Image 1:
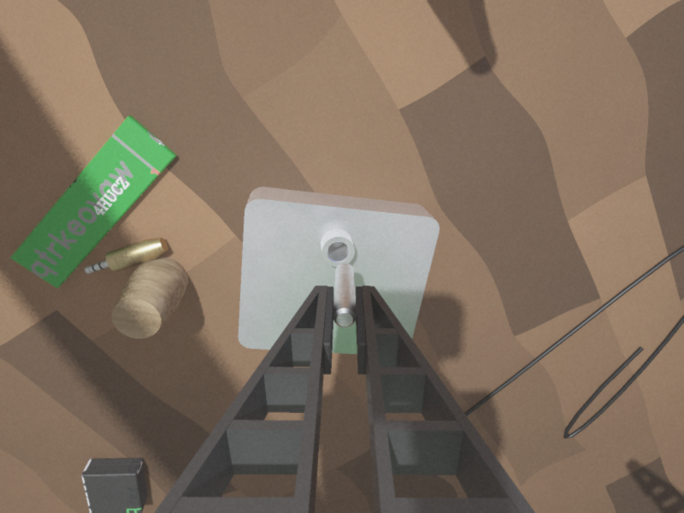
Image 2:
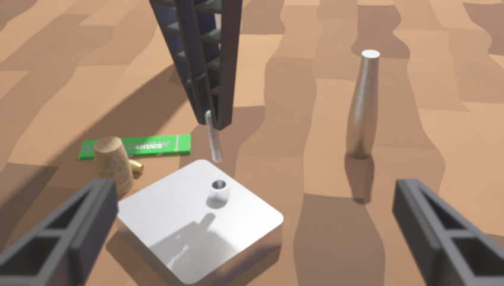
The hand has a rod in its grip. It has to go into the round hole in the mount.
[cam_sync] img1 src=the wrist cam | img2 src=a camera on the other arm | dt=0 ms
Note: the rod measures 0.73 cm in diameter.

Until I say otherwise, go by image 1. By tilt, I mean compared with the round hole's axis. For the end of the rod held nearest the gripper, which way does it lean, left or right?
left
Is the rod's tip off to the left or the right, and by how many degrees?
The right, 6°
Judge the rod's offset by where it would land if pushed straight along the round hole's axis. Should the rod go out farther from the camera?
Yes
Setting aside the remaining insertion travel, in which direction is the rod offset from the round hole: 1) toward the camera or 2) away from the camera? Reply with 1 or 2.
1
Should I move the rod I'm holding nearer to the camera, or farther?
I should move it farther.
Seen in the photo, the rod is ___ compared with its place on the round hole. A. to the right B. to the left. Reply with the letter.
A
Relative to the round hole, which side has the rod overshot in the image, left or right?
Right
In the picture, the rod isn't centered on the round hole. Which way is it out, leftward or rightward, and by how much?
Rightward, 0.7 mm
